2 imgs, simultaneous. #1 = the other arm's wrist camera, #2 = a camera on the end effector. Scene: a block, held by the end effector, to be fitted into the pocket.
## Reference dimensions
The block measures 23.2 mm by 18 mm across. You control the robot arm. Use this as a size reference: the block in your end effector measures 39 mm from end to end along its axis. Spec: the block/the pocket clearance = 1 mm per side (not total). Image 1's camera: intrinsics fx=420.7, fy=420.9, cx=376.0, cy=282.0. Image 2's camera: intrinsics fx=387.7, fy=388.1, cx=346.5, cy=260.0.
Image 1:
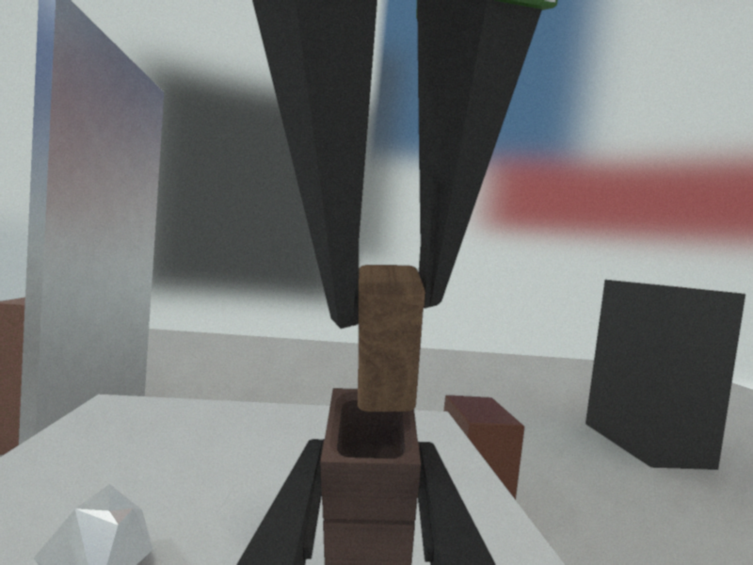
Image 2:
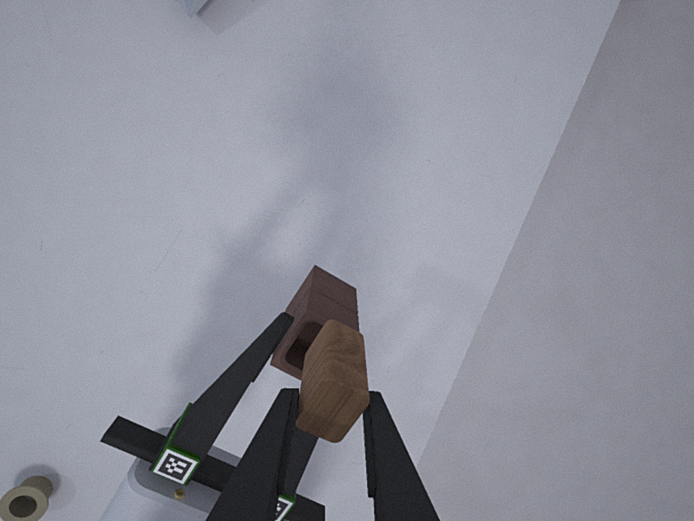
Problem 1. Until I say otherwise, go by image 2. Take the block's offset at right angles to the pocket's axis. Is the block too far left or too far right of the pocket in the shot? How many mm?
Right, 8.4 mm

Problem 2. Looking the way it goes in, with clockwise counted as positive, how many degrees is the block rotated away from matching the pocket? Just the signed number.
-2

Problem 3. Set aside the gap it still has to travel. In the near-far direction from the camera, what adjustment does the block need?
Move it farther from the camera.

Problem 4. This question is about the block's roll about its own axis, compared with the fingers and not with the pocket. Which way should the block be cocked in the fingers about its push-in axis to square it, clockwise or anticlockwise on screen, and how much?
anticlockwise, 27°

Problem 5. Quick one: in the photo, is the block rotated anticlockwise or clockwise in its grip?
It's rotated clockwise in its grip.
